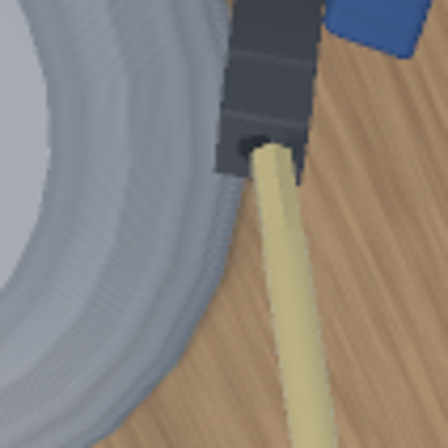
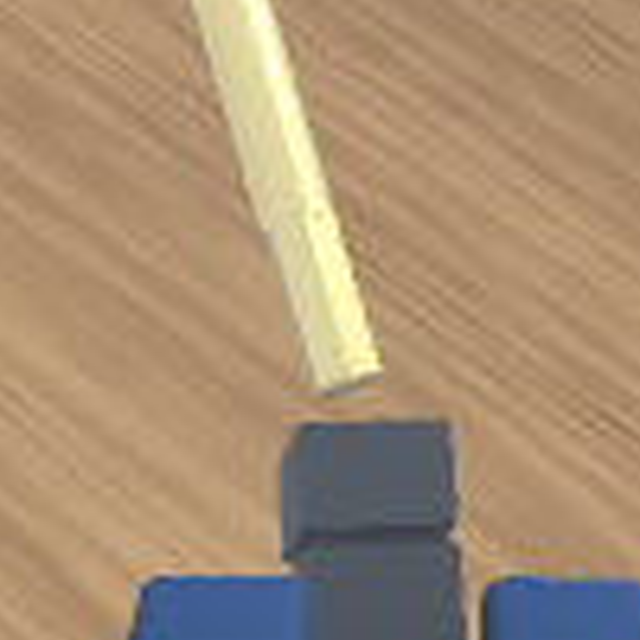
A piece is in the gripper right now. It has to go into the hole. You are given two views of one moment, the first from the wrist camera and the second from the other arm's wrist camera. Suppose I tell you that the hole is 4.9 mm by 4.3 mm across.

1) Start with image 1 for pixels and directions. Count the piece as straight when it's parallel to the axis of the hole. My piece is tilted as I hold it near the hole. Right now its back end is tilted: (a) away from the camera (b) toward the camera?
b
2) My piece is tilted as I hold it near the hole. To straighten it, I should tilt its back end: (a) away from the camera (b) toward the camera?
a
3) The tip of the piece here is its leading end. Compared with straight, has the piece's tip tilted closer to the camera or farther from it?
Farther from the camera.
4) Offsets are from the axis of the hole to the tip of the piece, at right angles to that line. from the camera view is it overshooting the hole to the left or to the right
to the right
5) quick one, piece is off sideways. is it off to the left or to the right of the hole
to the right
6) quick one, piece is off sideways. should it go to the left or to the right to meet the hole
to the left
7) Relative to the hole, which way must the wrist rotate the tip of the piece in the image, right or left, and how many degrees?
Right, 13 degrees
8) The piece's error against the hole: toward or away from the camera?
Toward
